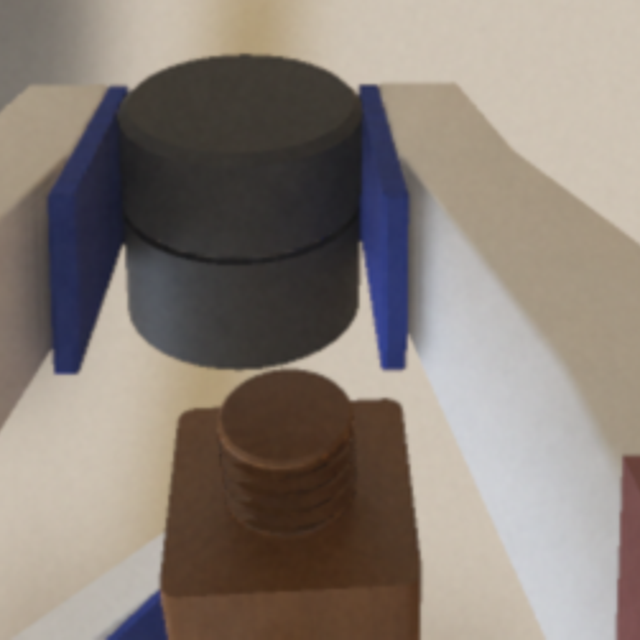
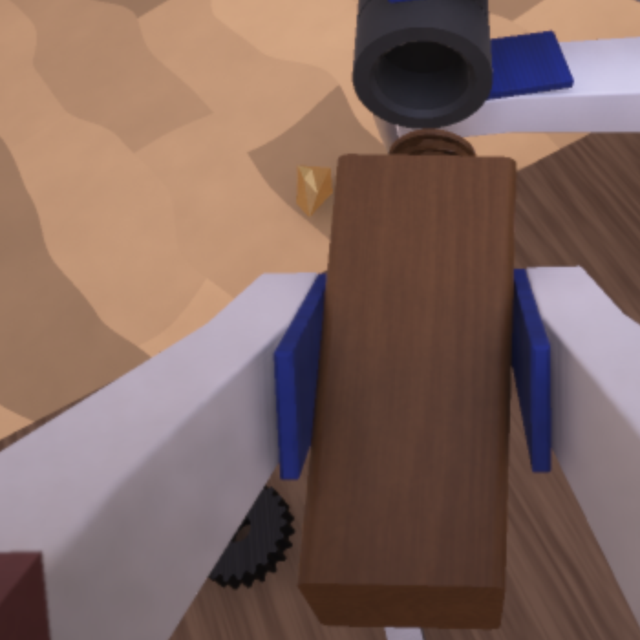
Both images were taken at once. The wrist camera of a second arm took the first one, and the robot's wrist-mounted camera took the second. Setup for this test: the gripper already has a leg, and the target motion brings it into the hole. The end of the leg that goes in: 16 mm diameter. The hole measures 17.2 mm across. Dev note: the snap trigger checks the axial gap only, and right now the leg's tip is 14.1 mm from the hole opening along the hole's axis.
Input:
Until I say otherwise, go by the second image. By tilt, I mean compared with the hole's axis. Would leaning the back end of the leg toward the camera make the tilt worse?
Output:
No

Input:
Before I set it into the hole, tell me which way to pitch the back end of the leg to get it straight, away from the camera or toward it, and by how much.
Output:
Toward the camera by 3°

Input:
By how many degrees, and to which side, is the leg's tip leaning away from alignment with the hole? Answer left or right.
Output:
3 degrees, right

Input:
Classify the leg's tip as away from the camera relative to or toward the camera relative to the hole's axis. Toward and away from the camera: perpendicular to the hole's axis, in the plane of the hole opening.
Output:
away

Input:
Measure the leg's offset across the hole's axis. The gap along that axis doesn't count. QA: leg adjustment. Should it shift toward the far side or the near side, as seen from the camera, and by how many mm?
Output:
Near side, 4.4 mm
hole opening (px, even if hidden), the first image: (244, 296)
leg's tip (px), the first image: (285, 412)
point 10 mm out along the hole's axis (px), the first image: (245, 372)
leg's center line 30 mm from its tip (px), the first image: (298, 607)
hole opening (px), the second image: (422, 81)
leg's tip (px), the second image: (432, 155)
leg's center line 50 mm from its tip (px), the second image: (416, 430)
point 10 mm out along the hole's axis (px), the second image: (422, 121)
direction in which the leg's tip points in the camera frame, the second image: [0.02, -0.80, 0.60]
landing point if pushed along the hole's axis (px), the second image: (432, 98)
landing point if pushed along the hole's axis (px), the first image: (284, 305)

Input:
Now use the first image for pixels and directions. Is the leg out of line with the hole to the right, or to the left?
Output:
right

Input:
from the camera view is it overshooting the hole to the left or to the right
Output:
to the right

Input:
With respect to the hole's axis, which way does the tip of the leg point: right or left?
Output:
left

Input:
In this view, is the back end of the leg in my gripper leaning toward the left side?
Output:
No
